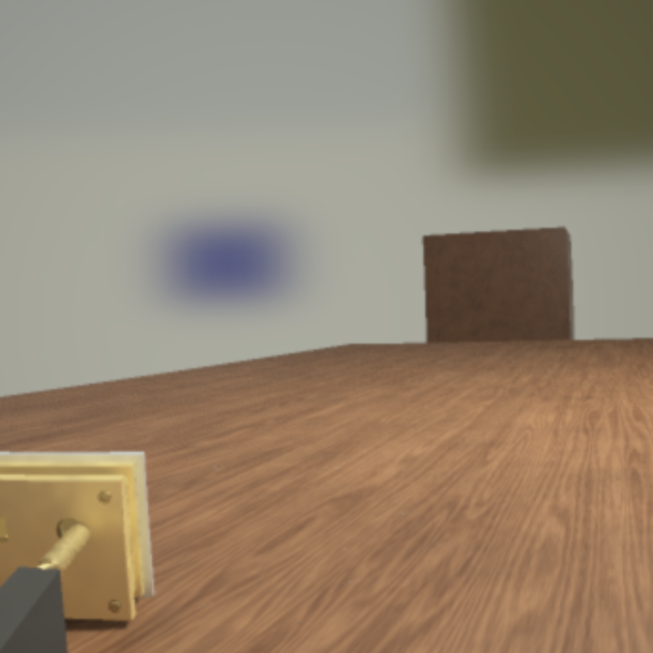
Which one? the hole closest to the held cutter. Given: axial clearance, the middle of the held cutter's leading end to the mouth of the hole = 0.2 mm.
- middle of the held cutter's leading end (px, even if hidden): x=81, y=532
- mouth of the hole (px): x=70, y=531
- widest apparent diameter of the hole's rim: 29 px
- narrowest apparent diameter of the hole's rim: 26 px
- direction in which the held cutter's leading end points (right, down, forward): [-0.02, 0.01, 1.00]
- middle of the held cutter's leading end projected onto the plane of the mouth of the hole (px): x=81, y=531
